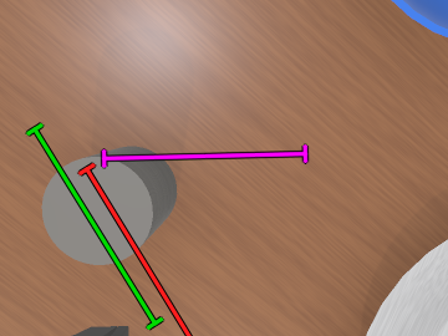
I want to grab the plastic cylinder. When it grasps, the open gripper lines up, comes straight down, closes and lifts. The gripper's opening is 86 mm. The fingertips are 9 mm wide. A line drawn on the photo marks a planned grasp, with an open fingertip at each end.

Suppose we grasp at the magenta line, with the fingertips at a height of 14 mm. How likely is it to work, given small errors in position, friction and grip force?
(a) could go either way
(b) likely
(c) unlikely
c
